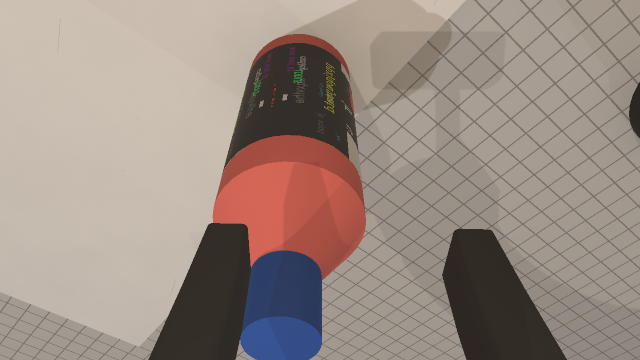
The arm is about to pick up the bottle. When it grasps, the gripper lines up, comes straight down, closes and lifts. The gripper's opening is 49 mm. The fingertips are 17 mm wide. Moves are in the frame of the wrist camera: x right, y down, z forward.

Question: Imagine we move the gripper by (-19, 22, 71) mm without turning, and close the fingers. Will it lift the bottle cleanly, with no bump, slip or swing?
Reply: Yes

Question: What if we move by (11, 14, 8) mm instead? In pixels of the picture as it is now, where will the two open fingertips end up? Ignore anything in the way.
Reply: (294, 300) and (479, 303)

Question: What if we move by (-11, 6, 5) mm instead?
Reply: (210, 269) and (401, 273)

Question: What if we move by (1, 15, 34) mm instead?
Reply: (269, 284) and (424, 287)
